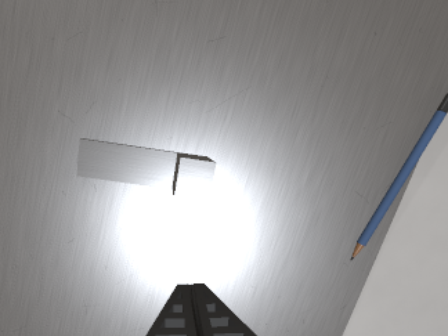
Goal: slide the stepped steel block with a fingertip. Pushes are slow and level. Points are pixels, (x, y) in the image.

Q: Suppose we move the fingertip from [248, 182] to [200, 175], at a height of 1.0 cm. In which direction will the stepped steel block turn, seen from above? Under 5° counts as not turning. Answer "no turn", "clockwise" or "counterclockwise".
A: no turn
